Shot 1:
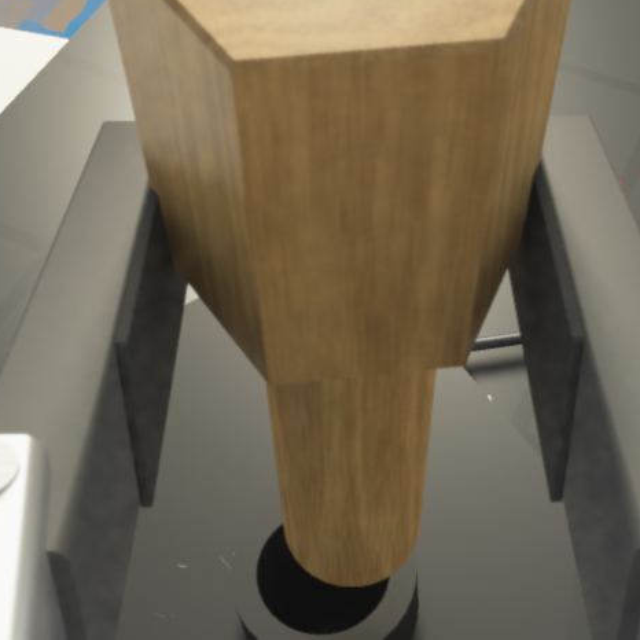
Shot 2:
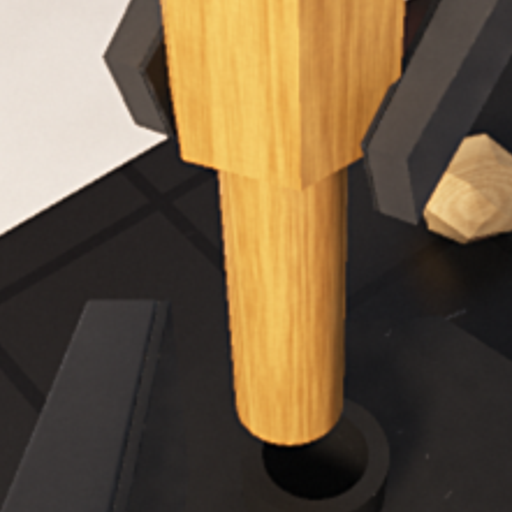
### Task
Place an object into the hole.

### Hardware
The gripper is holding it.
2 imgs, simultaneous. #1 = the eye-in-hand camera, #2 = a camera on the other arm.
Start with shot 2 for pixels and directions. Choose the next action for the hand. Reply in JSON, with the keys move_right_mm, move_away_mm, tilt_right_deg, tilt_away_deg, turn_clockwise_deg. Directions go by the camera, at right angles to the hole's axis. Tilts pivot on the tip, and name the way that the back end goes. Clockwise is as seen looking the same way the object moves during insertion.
{"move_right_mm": 4.6, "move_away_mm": -1.6, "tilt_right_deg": 2, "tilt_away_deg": -5, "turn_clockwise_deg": 0}

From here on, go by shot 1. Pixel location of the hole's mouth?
x=323, y=569

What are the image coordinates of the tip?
x=352, y=520

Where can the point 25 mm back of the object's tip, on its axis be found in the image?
x=351, y=431

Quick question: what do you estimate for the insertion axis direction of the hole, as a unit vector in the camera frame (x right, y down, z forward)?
[0.06, 0.61, 0.79]

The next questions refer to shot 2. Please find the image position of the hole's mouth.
x=315, y=453

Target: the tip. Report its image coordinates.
x=289, y=401

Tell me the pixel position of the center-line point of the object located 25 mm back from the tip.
x=286, y=298

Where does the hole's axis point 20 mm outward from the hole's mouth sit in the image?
x=318, y=388

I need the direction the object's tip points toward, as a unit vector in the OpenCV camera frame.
[-0.03, 0.58, 0.82]

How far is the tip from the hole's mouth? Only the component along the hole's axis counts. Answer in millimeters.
13.5 mm

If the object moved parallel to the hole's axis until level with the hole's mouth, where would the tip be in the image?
x=289, y=445

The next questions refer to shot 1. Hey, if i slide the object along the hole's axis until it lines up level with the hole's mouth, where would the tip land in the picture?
x=358, y=565
